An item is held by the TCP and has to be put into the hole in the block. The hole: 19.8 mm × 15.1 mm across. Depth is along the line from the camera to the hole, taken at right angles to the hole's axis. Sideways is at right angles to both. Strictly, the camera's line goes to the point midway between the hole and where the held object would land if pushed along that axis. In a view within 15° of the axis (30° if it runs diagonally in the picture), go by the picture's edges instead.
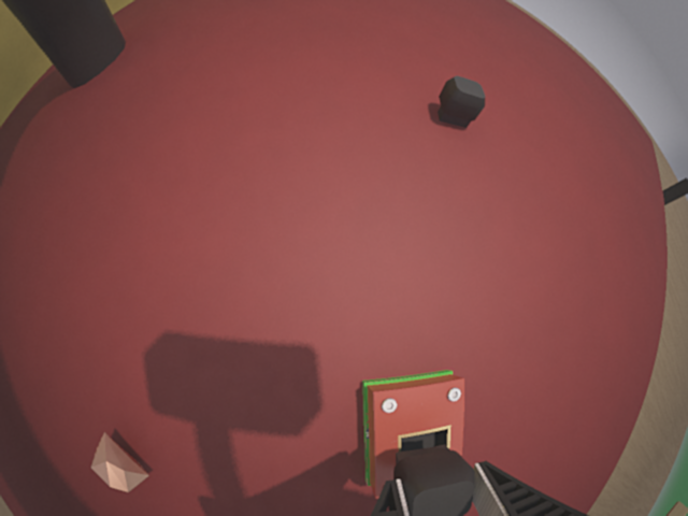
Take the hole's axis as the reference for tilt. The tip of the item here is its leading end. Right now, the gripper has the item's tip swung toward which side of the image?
Right

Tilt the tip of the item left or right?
Left

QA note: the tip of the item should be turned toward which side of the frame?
Left

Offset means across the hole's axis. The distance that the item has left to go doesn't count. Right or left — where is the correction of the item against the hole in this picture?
Right

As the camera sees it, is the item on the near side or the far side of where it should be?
the far side
